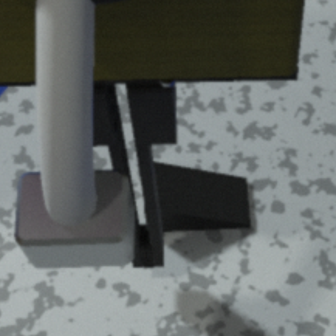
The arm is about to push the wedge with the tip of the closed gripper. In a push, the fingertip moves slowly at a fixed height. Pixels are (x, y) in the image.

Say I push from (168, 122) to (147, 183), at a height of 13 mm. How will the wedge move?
It slides, and turns counterclockwise by about 25° (seen from above).
